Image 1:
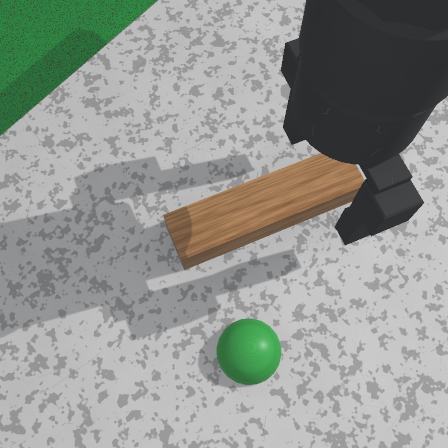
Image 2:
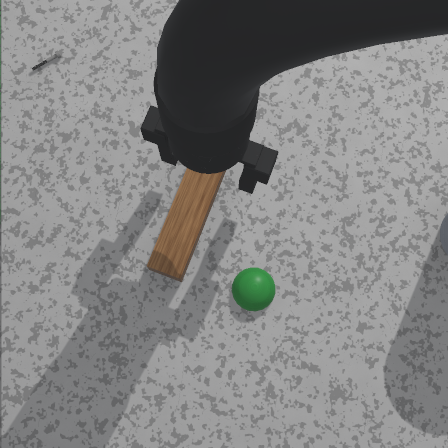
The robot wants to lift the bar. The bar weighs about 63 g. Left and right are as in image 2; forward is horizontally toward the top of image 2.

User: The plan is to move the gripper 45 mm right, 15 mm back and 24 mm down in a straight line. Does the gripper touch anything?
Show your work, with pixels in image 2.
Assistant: Path of the gripper's tip: (210, 168) to (257, 191)
Height above the table: 33 mm to 10 mm
After 22 mm, a finger hits the bar at (185, 170).
Answer: Yes.
